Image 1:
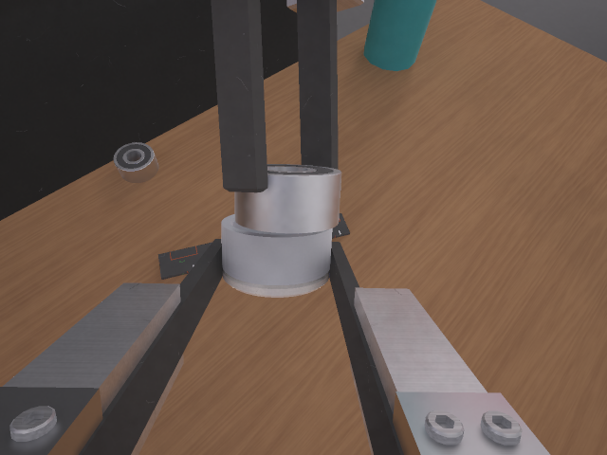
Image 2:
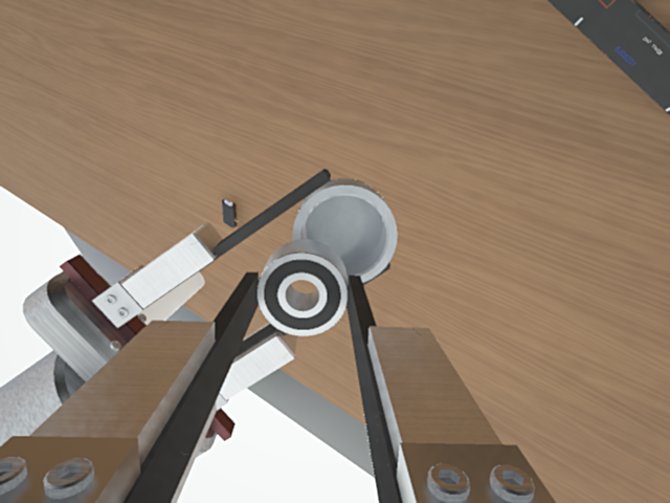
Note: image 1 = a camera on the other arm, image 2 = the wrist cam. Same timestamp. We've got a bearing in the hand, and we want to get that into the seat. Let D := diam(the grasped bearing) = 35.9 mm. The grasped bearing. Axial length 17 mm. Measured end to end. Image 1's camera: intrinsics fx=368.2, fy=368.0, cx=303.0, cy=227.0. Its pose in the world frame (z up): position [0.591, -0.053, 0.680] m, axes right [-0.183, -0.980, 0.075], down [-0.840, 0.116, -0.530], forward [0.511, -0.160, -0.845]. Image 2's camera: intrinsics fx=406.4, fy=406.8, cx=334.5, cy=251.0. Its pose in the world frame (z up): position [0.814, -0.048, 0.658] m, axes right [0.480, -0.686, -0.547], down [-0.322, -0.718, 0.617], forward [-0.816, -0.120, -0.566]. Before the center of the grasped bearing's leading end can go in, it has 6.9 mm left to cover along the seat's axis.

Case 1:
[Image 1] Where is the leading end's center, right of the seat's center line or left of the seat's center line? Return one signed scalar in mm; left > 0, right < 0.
-3.6

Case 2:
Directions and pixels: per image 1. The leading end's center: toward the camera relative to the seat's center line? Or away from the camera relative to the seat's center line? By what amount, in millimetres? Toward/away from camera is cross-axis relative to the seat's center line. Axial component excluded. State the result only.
Toward, 23.6 mm

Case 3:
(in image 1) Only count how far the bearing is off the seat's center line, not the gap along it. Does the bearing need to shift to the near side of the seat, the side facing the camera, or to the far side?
far

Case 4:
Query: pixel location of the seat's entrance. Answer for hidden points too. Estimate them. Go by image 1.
(277,221)

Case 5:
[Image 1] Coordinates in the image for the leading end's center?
(287,219)

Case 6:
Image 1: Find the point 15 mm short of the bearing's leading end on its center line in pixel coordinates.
(288,176)

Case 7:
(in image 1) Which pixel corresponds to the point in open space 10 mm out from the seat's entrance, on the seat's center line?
(278,198)

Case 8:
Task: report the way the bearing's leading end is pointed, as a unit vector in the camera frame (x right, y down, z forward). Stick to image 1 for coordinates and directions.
[-0.04, 0.97, 0.26]

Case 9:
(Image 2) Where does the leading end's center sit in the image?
(305,279)

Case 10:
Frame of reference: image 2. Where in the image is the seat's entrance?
(344,237)

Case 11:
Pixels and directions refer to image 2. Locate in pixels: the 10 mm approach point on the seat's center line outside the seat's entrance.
(345,244)

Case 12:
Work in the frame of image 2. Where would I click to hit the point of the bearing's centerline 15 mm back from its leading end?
(302,293)

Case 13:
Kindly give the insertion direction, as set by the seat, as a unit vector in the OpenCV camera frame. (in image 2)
[0.00, -0.31, 0.95]

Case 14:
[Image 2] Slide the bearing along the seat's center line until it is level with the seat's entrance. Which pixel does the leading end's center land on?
(306,273)

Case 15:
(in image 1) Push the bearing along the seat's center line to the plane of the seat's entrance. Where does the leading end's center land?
(286,238)
